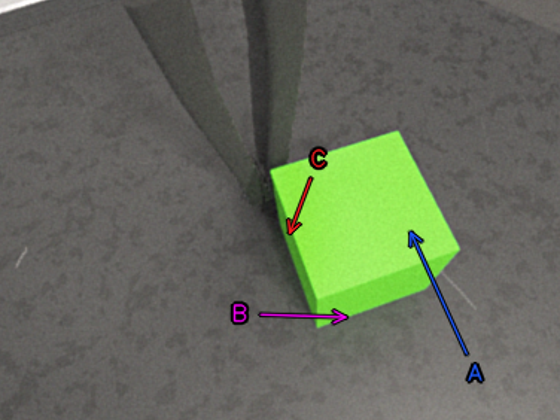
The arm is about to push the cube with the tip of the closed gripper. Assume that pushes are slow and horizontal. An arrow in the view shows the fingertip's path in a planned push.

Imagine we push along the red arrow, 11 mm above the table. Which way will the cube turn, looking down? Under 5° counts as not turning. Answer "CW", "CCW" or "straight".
CCW
